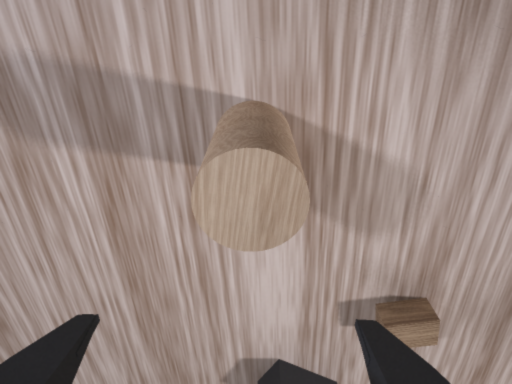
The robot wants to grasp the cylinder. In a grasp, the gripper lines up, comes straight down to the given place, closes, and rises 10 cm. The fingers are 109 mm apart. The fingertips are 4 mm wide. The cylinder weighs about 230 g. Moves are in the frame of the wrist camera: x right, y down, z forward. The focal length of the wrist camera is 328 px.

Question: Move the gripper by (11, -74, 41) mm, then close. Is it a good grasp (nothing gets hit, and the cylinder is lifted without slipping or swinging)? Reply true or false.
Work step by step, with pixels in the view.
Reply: Open fingertips: (155, 153) and (352, 158)
Their height above the table: 103 mm
Way in: clear.
The fingers overlap it by 10 mm from their tips.
They meet a corner or a slope.
That's too steep for friction to hold.
Answer: false
